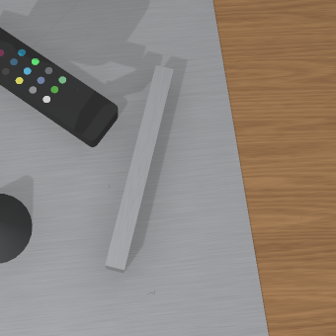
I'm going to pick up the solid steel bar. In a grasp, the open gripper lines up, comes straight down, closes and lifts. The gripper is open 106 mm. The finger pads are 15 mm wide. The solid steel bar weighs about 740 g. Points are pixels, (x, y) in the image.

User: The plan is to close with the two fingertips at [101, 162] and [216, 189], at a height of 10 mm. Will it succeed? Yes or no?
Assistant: Yes
